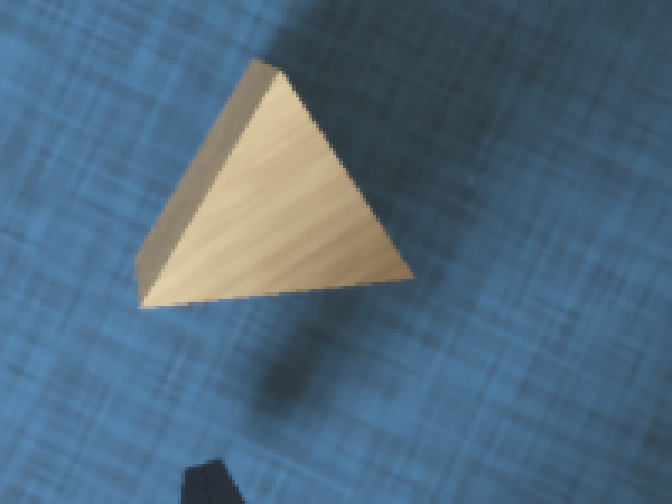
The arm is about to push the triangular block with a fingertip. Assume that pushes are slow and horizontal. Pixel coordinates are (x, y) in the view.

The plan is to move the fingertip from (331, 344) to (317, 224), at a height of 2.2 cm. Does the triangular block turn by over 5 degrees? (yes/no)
yes
